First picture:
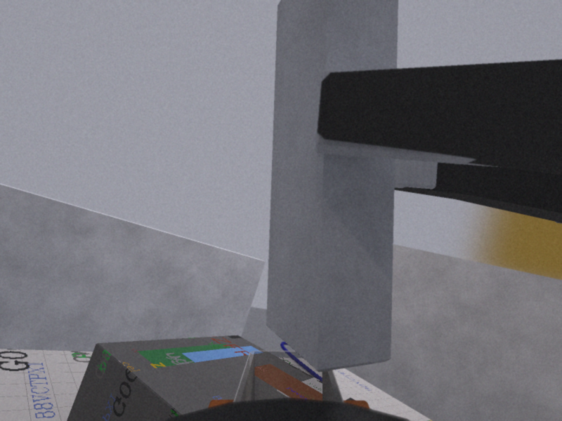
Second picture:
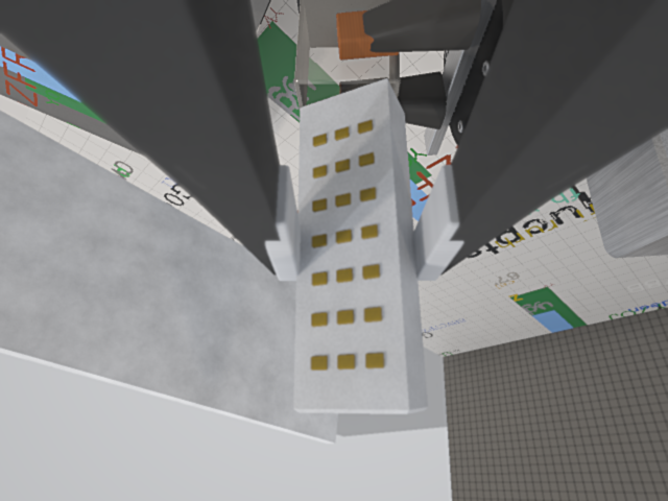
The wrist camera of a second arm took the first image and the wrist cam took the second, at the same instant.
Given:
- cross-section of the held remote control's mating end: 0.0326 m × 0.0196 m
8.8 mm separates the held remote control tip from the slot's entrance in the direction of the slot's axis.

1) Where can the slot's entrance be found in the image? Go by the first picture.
(288, 373)
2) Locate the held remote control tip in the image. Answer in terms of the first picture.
(320, 343)
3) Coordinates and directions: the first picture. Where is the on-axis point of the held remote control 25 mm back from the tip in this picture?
(323, 250)
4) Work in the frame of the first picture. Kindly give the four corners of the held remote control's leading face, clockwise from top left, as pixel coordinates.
(270, 328), (321, 324), (384, 362), (318, 372)
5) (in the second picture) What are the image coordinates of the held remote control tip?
(352, 108)
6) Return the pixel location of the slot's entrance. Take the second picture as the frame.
(347, 103)
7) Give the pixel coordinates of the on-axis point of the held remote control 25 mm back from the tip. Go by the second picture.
(354, 169)
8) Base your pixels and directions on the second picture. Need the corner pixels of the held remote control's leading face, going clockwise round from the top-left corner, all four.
(303, 106), (385, 78), (401, 110), (326, 133)
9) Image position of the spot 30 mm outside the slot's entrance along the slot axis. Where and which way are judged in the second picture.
(345, 172)
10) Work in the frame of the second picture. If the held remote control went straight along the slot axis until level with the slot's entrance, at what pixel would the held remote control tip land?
(353, 88)
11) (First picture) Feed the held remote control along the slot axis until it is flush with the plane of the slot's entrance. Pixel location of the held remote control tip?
(320, 377)
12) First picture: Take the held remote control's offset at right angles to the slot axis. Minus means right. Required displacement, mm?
8.8 mm
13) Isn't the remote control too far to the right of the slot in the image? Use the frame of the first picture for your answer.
Yes
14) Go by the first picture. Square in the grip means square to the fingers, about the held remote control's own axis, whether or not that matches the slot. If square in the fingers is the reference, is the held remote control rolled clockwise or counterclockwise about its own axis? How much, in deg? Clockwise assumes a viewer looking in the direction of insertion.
counterclockwise, 26 degrees
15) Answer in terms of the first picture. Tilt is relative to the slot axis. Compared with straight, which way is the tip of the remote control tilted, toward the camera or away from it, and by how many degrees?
Away from the camera, 2°
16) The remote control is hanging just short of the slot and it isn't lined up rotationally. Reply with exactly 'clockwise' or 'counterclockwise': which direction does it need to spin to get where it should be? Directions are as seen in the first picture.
clockwise
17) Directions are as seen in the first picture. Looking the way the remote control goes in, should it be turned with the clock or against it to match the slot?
With it
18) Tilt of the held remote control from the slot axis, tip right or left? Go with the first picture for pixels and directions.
left
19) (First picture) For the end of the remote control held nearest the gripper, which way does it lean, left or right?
right
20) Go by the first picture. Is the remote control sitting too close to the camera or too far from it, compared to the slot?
Too close
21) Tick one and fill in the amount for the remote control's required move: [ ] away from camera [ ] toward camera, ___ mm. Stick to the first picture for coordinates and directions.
Away from camera, 1.9 mm
